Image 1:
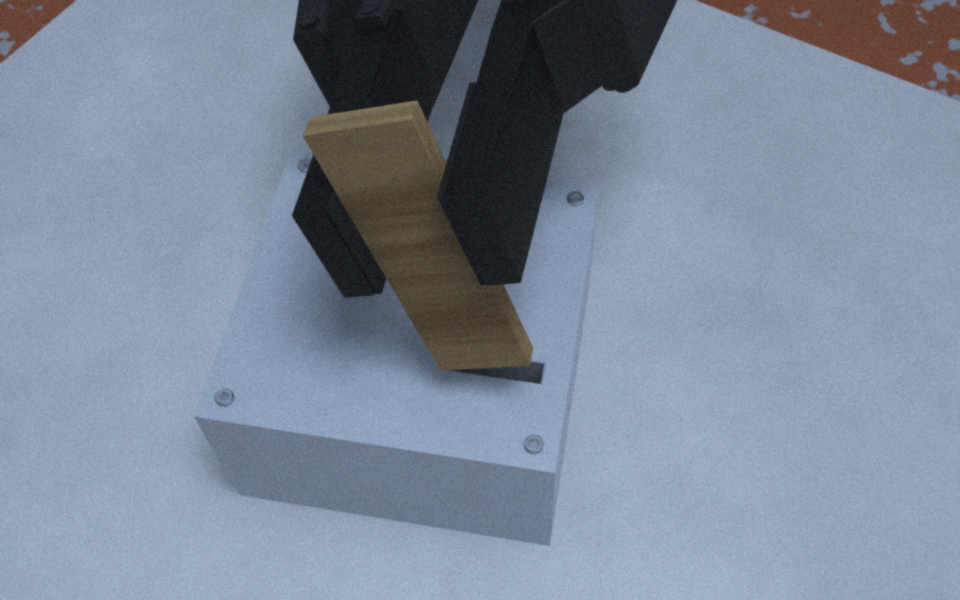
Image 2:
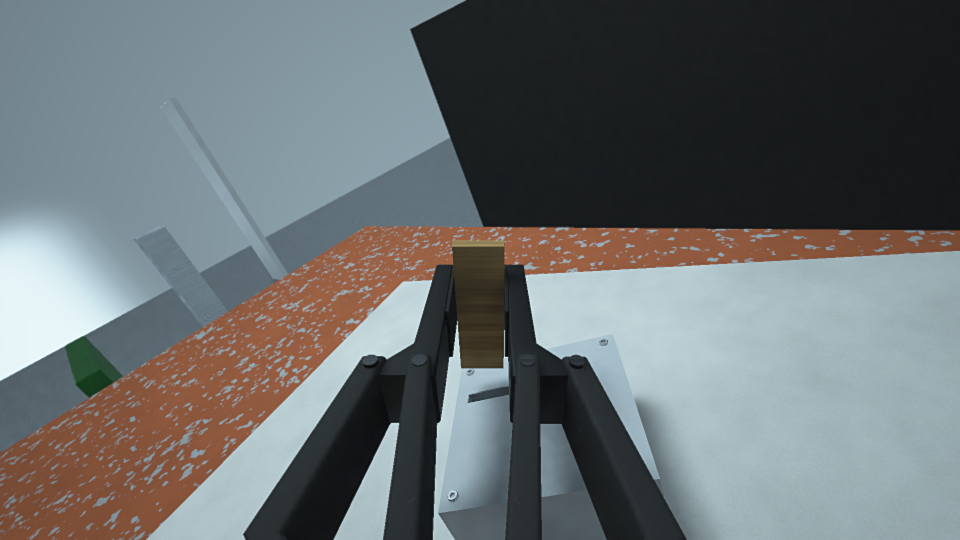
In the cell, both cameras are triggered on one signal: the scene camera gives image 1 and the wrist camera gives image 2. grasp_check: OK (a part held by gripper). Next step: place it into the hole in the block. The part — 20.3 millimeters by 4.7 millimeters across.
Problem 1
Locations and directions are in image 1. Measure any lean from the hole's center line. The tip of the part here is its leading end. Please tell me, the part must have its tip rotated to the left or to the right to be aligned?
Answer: To the left.
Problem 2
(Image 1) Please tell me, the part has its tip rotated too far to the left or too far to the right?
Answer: Too far to the right.
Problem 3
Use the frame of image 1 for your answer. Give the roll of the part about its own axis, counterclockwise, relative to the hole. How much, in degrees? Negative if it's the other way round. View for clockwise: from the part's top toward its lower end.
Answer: 1
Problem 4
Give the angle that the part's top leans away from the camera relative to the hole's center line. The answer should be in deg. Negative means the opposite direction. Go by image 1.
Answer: 10
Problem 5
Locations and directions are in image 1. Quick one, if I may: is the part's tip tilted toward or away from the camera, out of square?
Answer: Toward
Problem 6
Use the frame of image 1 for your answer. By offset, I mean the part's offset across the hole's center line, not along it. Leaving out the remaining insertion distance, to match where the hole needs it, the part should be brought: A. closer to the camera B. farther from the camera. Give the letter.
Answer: B
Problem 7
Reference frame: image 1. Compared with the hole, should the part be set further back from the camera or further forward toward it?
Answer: Further back
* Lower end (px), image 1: (486, 359)
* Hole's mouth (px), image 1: (496, 366)
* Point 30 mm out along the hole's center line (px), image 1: (494, 293)
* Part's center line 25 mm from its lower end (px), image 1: (446, 283)
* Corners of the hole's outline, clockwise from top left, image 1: (453, 349), (544, 362), (540, 383), (449, 369)
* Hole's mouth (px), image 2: (488, 394)
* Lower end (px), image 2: (482, 364)
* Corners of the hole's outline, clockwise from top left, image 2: (469, 394), (509, 385), (509, 393), (467, 402)
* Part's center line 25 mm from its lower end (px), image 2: (481, 325)
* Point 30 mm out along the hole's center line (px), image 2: (467, 346)
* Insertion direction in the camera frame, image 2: [0.32, 0.84, 0.44]
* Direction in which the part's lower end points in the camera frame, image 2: [0.01, 0.83, 0.56]
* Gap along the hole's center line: 13.2 mm
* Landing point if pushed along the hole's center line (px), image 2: (491, 384)
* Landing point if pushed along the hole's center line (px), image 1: (488, 389)
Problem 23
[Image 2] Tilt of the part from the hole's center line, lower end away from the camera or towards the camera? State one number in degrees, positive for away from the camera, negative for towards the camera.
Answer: 12
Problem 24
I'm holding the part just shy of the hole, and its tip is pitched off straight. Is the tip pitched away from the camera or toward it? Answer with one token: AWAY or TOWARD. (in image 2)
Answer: AWAY
